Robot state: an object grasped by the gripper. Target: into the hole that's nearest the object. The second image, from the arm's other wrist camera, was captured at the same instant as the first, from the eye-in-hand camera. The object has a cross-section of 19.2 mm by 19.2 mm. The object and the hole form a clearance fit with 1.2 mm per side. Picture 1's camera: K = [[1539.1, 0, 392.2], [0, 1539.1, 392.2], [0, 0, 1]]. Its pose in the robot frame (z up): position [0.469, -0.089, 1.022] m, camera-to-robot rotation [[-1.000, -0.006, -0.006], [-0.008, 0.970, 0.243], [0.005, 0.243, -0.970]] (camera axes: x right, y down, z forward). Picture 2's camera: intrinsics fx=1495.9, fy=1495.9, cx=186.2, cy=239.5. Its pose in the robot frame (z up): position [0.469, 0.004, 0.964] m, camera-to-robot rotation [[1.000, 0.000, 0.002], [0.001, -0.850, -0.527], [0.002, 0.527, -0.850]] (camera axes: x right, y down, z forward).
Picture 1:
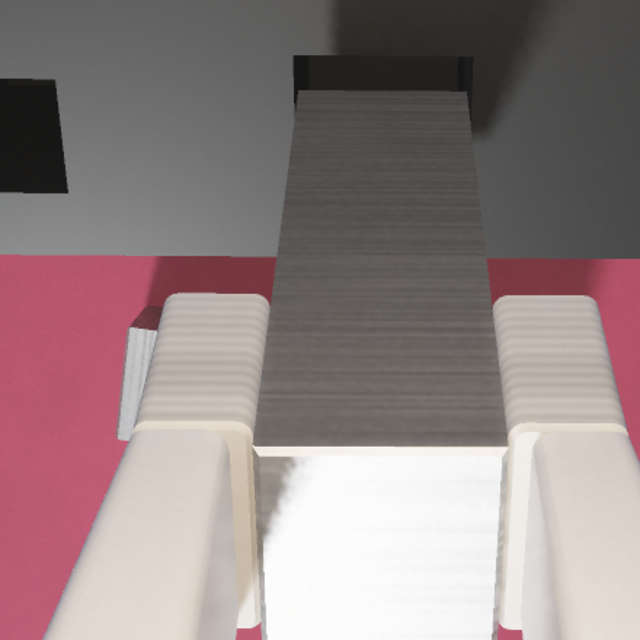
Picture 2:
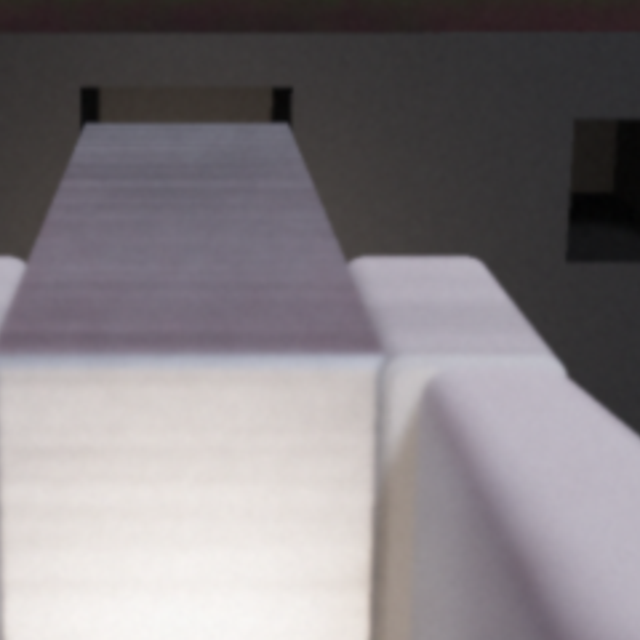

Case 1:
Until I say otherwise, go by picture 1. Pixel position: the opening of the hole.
(382, 139)
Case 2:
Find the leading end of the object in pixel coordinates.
(382, 166)
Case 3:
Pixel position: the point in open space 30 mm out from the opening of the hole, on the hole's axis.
(381, 252)
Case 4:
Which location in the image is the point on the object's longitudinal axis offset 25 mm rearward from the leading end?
(381, 266)
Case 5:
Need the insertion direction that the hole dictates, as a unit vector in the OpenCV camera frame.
[0.00, -0.54, 0.84]
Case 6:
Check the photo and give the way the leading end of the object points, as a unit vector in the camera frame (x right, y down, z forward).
[0.00, -0.54, 0.84]
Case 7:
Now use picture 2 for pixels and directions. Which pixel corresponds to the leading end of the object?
(186, 221)
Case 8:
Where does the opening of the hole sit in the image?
(186, 191)
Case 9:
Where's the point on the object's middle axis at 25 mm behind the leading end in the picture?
(186, 290)
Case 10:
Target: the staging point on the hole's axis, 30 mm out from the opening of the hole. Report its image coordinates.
(186, 263)
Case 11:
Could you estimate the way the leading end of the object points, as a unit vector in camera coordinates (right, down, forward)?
[0.00, -0.23, 0.97]
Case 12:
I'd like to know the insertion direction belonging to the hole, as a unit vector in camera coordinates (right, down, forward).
[0.00, -0.23, 0.97]
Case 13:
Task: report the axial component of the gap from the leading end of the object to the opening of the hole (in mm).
10
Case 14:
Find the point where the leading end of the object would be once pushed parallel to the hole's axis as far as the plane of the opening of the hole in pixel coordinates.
(186, 200)
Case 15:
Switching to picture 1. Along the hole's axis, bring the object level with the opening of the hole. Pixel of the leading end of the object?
(382, 132)
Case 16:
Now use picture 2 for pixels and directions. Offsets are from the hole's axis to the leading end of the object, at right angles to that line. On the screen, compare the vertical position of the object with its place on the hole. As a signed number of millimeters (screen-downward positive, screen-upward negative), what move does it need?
-1 mm
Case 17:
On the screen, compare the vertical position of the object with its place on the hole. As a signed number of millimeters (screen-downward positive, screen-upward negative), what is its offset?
+1 mm
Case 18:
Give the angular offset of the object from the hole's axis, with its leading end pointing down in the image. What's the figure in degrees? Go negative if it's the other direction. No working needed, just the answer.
0
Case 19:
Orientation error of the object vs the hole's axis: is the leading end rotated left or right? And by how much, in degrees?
0°
